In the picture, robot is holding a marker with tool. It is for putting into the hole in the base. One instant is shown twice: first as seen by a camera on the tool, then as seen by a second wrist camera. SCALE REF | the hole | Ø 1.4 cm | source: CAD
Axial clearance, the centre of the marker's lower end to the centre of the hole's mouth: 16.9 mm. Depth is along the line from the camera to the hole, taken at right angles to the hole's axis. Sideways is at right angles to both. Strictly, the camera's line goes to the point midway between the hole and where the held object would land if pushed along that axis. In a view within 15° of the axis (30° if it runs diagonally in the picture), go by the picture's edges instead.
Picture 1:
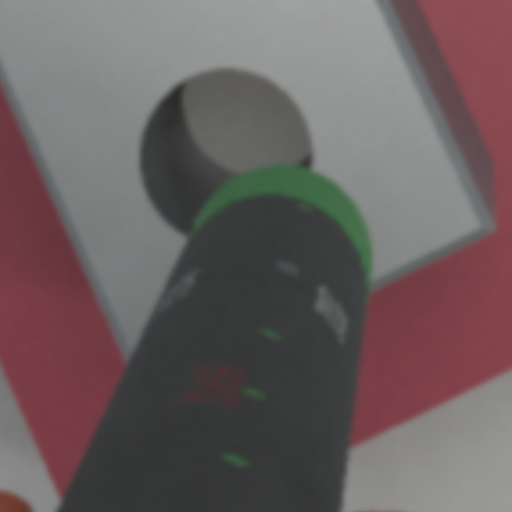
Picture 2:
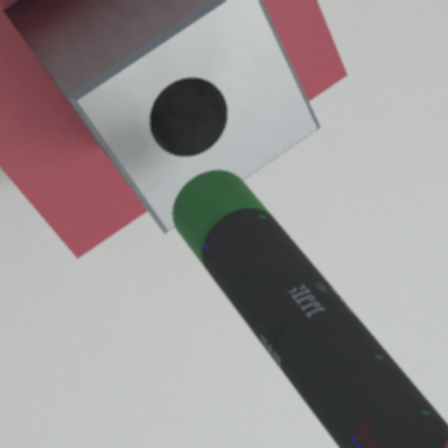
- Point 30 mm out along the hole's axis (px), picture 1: (184, 234)

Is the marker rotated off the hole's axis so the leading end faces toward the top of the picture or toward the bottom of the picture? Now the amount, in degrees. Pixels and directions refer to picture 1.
0°
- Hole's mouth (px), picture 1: (226, 157)
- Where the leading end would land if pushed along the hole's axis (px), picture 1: (296, 211)

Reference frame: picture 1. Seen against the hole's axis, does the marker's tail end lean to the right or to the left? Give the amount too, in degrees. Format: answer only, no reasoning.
1° right
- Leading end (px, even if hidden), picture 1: (280, 256)
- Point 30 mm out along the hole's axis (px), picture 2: (268, 211)
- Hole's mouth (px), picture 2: (189, 118)
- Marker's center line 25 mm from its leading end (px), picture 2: (278, 292)
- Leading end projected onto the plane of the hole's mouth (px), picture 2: (168, 153)
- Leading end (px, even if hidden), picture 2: (209, 205)

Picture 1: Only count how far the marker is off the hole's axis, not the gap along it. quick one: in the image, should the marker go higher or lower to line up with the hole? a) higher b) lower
a

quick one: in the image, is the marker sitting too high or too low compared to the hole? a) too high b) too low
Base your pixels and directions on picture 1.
b
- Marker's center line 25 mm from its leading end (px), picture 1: (256, 339)

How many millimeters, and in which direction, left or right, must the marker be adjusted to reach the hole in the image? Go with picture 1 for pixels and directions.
5.7 mm, left

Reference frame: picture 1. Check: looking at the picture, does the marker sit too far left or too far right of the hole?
Too far right

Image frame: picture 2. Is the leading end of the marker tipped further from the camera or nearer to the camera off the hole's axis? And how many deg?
1° nearer
